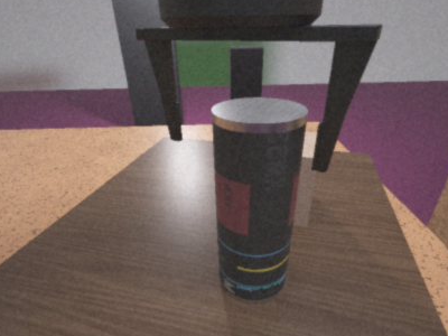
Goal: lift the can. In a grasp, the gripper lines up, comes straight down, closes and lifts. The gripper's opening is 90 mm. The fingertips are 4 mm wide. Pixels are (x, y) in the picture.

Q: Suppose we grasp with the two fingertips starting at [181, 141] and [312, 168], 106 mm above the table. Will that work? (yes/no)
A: yes
